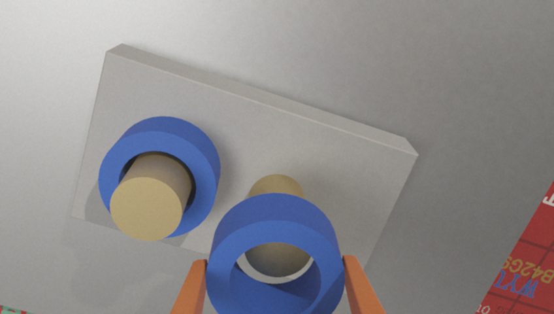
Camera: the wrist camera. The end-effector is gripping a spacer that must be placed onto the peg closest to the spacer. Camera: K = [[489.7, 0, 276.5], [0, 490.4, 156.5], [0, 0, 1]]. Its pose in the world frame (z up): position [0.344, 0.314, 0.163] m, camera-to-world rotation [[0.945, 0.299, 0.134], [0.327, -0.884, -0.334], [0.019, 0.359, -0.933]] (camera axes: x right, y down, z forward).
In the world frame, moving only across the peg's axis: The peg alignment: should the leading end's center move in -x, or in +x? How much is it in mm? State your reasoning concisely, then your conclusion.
Move right ≈ 0.9 mm, along [0.93, 0.35, 0.00]
Move away from the camera ≈ 0.0 mm, along [0.35, -0.93, 0.00]
x: 0.9 × 0.93 + 0.0 × 0.35 = 0.8 mm
Final answer: +x, 0.8 mm
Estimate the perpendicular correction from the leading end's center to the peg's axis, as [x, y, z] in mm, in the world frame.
[0.9, 0.3, 0.0]
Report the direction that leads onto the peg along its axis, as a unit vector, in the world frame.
[0.00, 0.00, -1.00]
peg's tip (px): (278, 248)
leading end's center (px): (274, 249)
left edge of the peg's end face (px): (244, 249)
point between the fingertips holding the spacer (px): (275, 265)
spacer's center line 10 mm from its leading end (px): (275, 270)
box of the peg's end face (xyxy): [244, 217, 312, 277]
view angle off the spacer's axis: 32°
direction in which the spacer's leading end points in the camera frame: [-0.01, -0.36, 0.93]
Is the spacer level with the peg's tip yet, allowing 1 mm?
yes
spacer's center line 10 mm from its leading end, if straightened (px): (275, 270)
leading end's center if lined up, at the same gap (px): (278, 248)
